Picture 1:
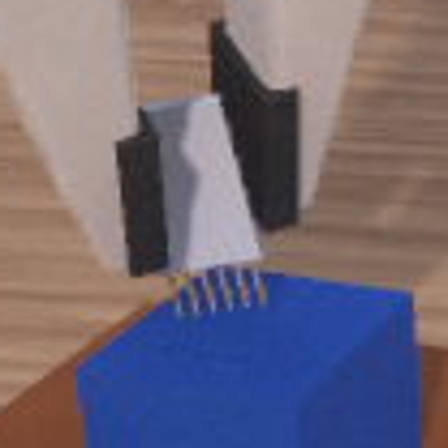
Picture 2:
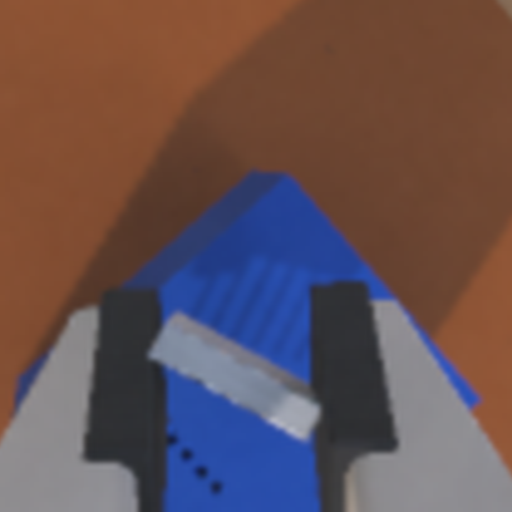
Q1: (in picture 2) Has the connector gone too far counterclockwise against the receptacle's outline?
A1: Yes

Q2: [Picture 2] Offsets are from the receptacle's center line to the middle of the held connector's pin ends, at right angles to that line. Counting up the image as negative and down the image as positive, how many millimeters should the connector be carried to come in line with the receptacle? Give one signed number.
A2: +10 mm

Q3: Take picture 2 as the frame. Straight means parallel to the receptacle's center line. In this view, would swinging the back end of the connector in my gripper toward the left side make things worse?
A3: Yes

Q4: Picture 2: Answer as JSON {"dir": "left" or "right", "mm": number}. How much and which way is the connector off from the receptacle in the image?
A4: {"dir": "right", "mm": 6}

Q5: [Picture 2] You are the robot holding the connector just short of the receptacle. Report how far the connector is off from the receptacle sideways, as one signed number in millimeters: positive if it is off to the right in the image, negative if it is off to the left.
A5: +6 mm

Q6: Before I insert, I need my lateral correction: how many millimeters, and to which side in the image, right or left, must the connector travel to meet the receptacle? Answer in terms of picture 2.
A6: 6 mm, left

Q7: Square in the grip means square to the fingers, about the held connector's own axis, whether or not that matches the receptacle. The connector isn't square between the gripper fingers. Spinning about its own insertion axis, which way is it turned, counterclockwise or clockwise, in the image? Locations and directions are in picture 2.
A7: clockwise

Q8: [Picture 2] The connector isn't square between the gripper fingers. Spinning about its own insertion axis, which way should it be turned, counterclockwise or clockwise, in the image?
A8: counterclockwise

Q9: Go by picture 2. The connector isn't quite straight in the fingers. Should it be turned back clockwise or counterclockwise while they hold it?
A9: It should be turned back counterclockwise, 31 degrees.

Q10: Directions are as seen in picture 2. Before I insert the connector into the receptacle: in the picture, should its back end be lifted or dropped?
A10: Dropped

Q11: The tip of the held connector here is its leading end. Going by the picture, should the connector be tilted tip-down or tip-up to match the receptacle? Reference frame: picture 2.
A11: tip-up
